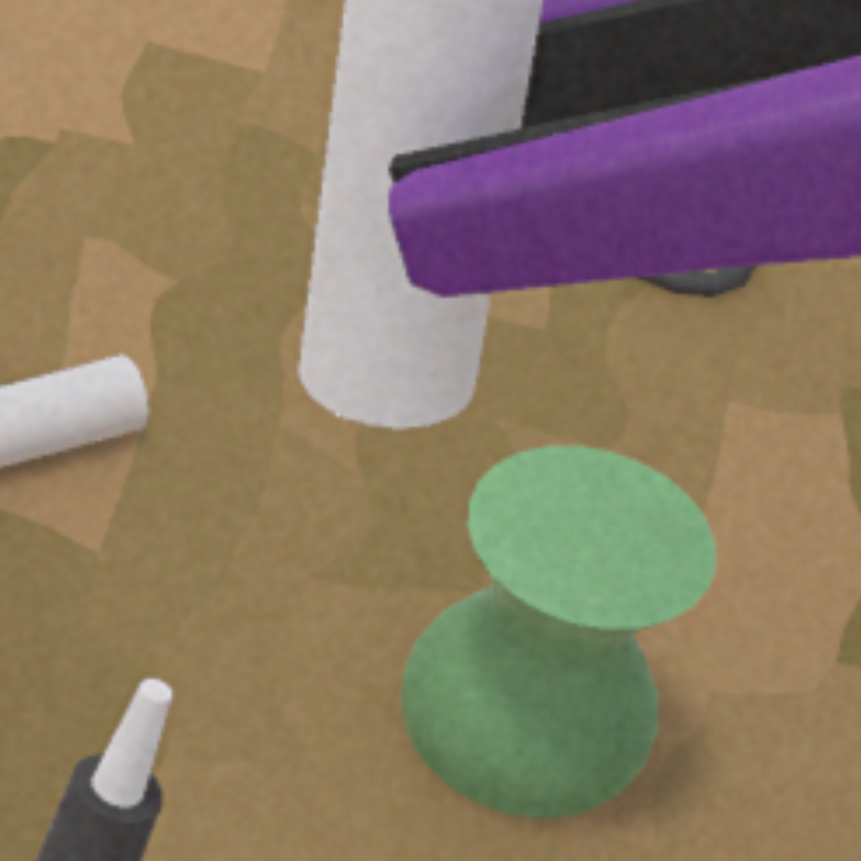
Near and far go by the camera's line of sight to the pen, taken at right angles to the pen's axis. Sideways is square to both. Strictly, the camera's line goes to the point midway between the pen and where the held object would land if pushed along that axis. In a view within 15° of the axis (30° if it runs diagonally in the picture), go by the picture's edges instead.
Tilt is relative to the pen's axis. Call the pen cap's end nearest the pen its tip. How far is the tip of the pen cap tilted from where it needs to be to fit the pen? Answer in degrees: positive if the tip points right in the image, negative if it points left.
+11.7°

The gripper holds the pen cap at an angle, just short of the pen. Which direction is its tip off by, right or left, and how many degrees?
Right, 11.7 degrees

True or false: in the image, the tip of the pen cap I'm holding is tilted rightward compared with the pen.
True

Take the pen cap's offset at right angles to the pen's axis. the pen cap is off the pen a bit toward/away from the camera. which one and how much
toward, 2.8 mm

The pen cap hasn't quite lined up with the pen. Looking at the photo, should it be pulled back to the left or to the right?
It should be pulled back to the left.

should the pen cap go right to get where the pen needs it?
no

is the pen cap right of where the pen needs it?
yes
